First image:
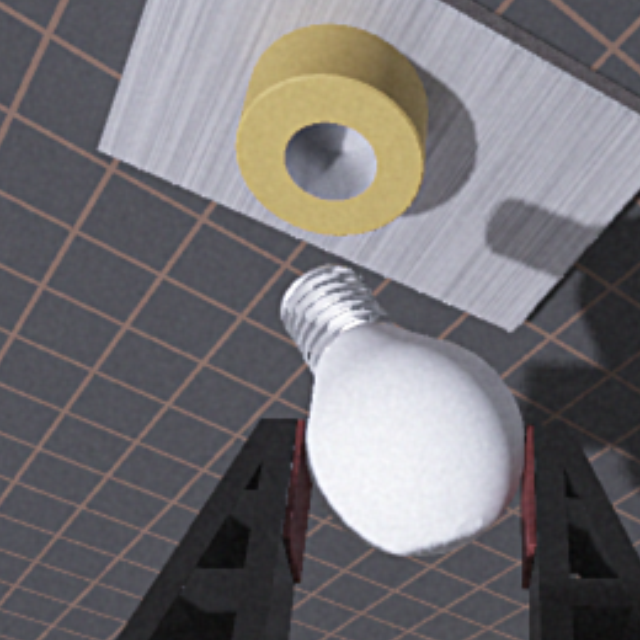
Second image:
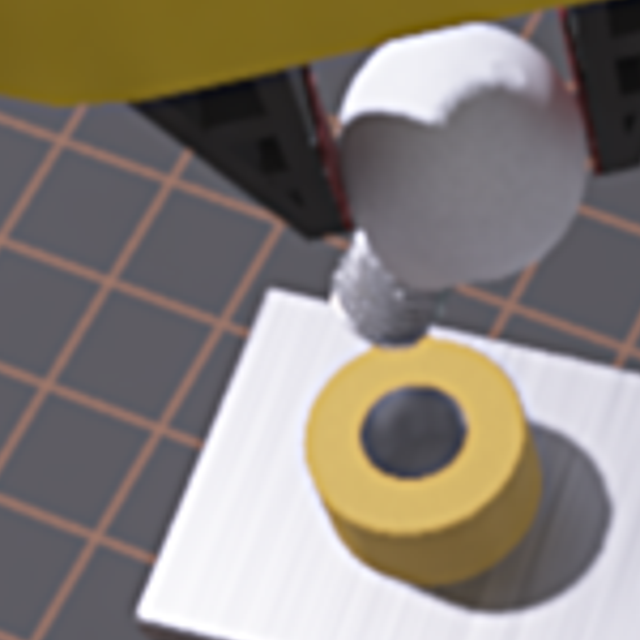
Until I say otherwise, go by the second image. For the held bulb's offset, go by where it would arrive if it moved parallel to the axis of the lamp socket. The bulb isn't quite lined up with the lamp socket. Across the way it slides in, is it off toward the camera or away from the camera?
toward
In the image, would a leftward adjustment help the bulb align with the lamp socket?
Yes
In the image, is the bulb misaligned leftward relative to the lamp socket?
No
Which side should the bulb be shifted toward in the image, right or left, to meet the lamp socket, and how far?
Left, 1 mm
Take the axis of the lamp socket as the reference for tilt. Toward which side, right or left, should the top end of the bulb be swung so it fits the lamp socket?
left
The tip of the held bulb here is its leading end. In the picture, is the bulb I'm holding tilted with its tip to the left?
Yes
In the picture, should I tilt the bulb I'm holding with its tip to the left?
No
